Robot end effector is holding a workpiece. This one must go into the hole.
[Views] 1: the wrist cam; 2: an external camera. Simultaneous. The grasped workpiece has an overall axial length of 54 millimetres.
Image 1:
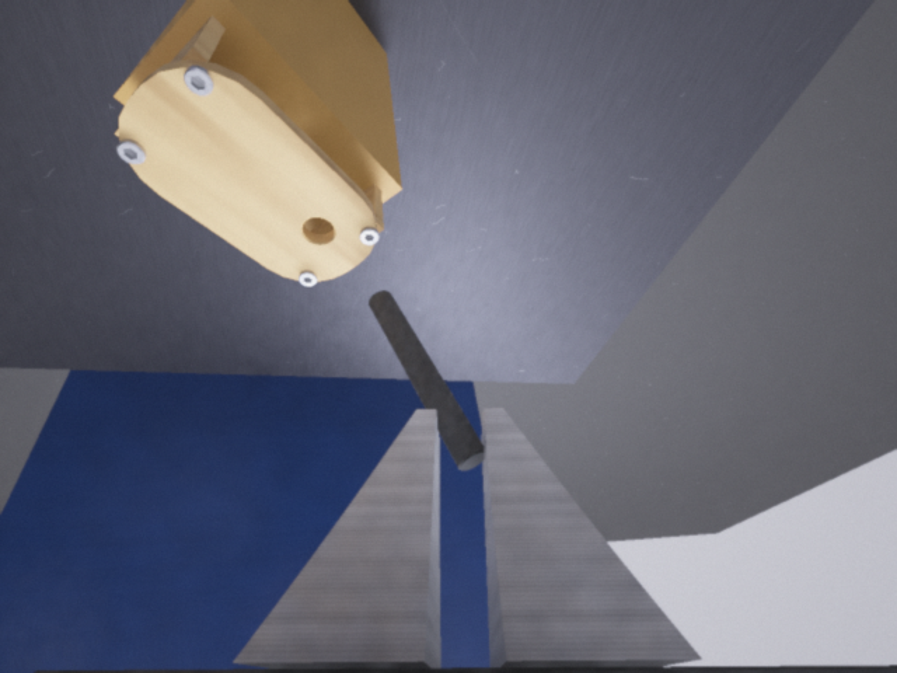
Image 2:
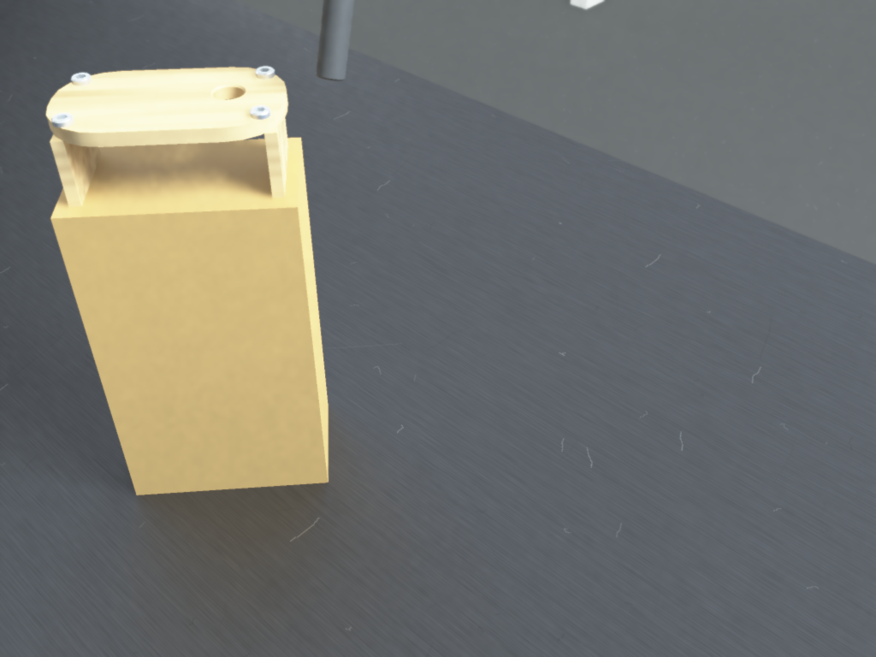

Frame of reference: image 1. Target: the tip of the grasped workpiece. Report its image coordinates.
(380, 299)

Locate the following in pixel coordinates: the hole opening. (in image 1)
(318, 231)

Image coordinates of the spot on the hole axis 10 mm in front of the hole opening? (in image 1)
(316, 258)

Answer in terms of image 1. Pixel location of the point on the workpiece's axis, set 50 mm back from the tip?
(465, 447)

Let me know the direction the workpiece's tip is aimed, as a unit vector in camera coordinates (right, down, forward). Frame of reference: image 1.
[-0.46, -0.68, 0.57]

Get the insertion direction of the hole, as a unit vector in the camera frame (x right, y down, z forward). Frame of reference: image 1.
[-0.13, -0.77, 0.62]

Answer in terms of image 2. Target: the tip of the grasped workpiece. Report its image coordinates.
(330, 78)

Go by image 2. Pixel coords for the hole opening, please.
(228, 92)

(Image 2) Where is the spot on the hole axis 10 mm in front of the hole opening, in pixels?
(222, 52)

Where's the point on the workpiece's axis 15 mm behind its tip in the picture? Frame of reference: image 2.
(337, 13)

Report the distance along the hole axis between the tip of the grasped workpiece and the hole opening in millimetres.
3.6 mm

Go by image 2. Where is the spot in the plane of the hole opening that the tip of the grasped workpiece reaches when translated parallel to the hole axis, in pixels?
(331, 92)

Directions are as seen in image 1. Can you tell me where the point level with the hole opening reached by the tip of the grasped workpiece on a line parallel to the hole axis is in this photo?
(379, 290)

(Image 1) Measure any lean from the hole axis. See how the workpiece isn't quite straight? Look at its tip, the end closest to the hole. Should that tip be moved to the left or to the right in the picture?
Right

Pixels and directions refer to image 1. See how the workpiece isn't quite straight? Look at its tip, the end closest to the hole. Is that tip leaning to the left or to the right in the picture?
Left

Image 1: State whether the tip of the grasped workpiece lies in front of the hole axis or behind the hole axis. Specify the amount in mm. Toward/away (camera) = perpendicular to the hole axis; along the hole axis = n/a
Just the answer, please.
Behind, 19.4 mm

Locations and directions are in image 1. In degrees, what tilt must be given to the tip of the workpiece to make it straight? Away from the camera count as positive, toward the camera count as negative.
-4°

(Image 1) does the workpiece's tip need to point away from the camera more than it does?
no

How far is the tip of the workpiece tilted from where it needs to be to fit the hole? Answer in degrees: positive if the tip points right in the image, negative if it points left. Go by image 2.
-12°
